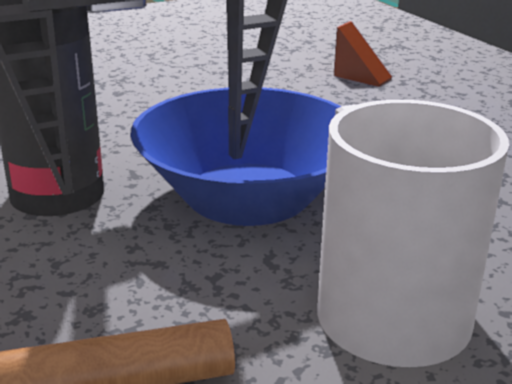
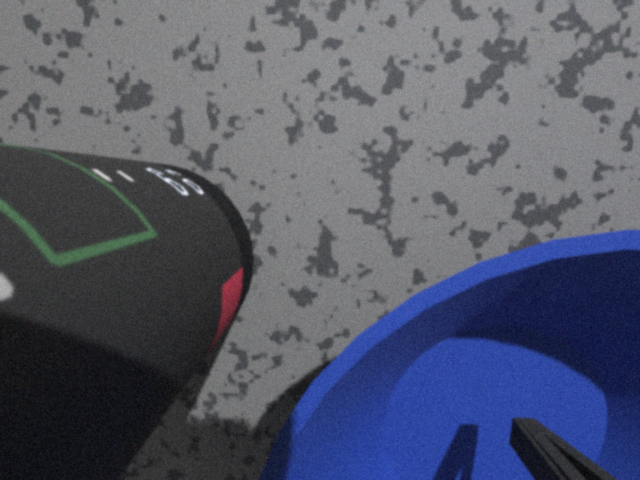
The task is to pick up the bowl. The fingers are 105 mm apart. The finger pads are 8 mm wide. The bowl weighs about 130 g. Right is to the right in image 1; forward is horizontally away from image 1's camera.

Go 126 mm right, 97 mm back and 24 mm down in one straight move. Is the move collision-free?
No
